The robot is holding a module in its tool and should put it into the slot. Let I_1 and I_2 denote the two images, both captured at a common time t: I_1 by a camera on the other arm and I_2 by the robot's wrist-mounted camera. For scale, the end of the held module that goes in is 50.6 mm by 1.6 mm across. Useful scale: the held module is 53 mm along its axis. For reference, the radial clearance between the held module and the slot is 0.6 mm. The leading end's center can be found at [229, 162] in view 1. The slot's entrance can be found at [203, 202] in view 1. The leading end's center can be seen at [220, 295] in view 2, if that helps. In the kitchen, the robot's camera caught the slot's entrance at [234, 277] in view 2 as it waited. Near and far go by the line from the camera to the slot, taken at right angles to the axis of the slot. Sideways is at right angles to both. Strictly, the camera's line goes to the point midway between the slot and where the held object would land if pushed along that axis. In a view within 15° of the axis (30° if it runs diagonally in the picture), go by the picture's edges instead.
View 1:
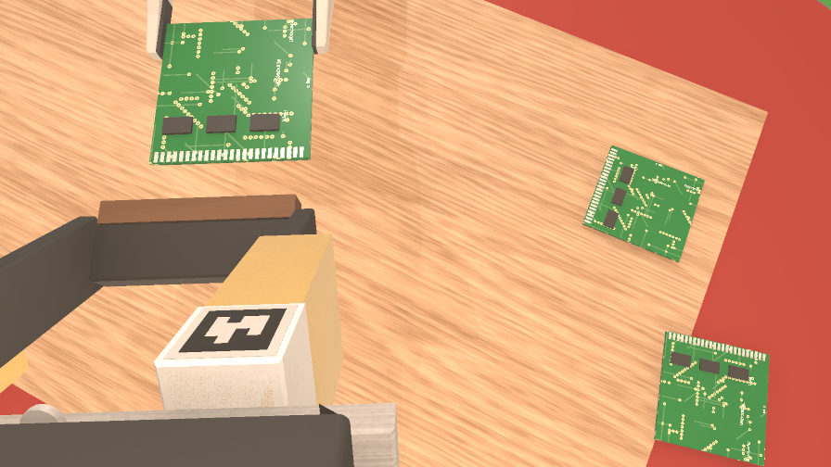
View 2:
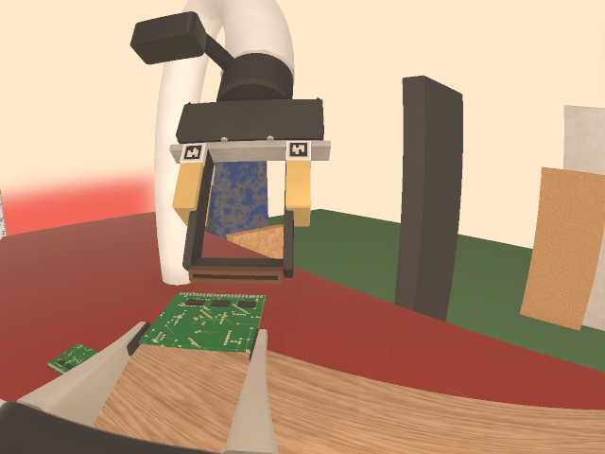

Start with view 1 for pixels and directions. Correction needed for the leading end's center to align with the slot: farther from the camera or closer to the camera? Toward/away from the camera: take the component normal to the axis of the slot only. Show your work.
View 1: leading end at [229, 162], slot at [203, 202]
View 2: leading end at [220, 295], slot at [234, 277]
Let g be the gap along the axis, d the offset away from view 1's camera, and s the offset to the right in view 1
s ≈ 6.7 mm
In view 1 it looks 13.5 mm out along the axis: 0.94 g - 0.35 d + 0.01 s = 13.5
In view 2 it looks -2.3 mm across the axis (right is positive): 0.77 d - 0.64 s = -2.3
Solving: g = 15.3 mm, d = 2.6 mm
=> closer
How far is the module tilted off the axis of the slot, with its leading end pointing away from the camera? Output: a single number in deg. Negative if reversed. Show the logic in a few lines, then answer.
Leading end at [229, 162]
50 mm back along its center line: [240, 29]
If it were straight, that would be at [240, 29]
The difference has a component of 0.0 px farther from the camera
At about 1.84 px/mm, that's 0.0 / 1.84 = 0.0 mm
Its tail end leans asin(0.0 / 50) = 0° that way
=> 0
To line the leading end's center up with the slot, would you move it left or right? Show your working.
Leading end at [229, 162], slot at [203, 202]
Gap along the axis ≈ 15.3 mm
Pushed straight in, it lands at [226, 207]
Its miss has a component of 23.4 px right
Scale that way ≈ 3.52 px/mm
Offset = 23.4 / 3.52 = 6.6 mm
=> left
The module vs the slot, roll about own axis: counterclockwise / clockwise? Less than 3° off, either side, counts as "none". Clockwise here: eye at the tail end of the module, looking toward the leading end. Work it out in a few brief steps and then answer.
Across its leading end, its midline runs from [151, 164] to [308, 159]
Matched to the slot, that would run from [151, 164] to [308, 159]
So it's rolled about 0°
=> none
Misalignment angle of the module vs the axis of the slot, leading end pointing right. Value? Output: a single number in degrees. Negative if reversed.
0
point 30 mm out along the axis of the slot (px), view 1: [211, 113]
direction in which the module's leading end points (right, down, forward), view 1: [0.03, 0.95, -0.31]
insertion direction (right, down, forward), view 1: [0.03, 0.95, -0.31]
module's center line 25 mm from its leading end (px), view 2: [209, 316]
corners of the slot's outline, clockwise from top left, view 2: [192, 273], [277, 275], [277, 280], [193, 278]
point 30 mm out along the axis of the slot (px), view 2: [223, 299]
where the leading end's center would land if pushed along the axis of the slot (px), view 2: [226, 284]
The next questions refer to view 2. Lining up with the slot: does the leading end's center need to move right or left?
right
